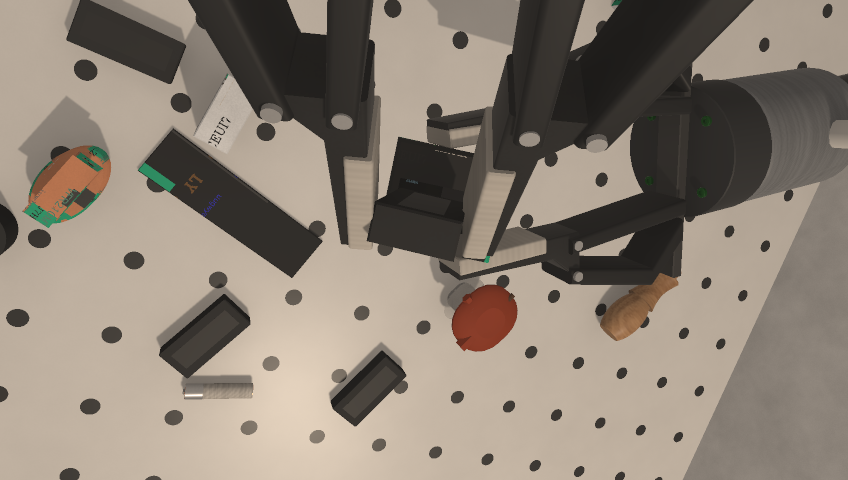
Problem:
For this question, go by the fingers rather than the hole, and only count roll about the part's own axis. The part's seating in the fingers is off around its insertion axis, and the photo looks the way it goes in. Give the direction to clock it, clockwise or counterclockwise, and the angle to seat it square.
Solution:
counterclockwise, 8°

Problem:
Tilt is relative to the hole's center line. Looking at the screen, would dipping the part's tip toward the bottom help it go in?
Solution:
No

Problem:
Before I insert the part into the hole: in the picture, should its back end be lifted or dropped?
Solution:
Dropped

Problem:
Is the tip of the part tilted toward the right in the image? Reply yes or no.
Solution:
yes

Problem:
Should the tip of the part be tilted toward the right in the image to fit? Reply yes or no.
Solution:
no

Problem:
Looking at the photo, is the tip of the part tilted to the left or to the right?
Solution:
To the right.

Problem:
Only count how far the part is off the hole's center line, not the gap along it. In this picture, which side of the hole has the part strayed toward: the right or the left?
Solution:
It has strayed toward the left.

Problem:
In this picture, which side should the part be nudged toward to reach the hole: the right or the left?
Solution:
It should be nudged toward the right.
